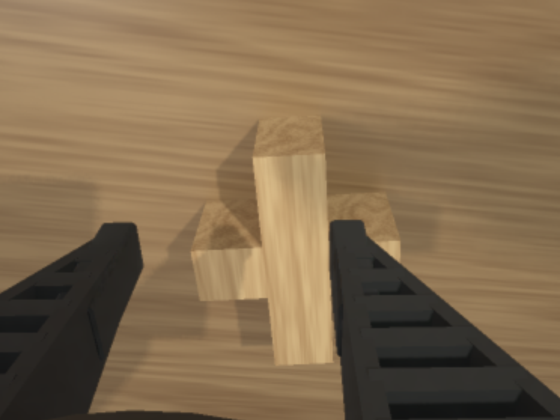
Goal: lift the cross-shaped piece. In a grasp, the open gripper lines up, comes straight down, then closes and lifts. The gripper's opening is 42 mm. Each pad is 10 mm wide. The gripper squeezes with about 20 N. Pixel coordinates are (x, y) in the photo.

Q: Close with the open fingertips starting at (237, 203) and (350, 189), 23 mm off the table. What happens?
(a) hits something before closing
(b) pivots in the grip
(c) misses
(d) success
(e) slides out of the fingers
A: d
